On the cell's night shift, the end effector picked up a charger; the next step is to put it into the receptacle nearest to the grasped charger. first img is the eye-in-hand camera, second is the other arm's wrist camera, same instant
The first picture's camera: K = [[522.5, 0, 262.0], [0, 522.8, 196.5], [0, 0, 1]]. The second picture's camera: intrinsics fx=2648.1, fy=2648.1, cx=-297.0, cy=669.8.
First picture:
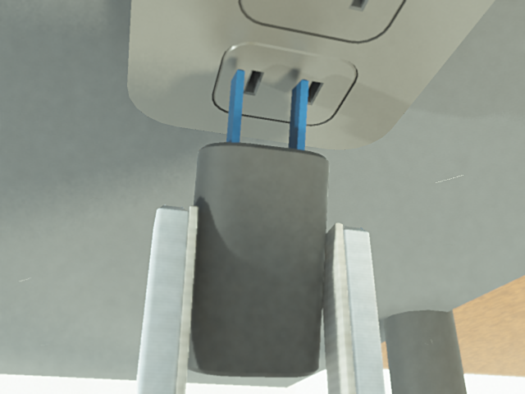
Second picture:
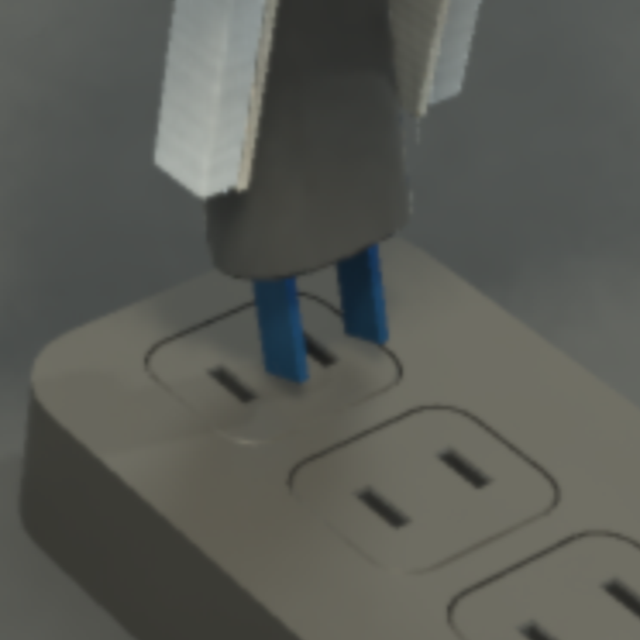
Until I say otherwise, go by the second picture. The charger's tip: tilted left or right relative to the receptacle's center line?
right

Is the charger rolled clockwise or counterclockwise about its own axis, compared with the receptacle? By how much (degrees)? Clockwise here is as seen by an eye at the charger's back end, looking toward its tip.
0°

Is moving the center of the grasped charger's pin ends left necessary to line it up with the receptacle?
yes

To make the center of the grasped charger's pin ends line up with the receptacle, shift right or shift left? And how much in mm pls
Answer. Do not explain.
left, 6.3 mm

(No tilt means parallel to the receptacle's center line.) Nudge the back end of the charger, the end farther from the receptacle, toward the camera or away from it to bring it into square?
Toward the camera

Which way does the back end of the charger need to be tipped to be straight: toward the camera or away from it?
The back end needs to be tipped toward the camera.
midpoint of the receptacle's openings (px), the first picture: [282, 88]
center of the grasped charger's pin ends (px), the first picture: [269, 79]
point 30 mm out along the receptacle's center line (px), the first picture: [286, 217]
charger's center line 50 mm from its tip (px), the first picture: [251, 339]
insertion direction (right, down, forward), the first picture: [0.00, -0.88, 0.48]
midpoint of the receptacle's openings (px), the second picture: [273, 365]
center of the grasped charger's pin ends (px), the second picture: [327, 358]
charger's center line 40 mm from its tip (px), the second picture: [285, 40]
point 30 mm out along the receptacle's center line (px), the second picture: [309, 160]
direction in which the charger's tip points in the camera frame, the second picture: [0.23, 0.86, 0.45]
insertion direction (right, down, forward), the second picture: [0.01, 0.70, 0.71]
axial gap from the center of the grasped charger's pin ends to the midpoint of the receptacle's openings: 2.4 mm
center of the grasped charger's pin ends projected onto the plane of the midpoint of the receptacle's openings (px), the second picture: [324, 374]
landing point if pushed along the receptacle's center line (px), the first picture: [269, 69]

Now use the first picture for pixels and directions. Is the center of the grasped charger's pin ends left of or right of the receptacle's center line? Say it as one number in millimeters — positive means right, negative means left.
-2.7

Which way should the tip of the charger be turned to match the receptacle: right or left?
Left
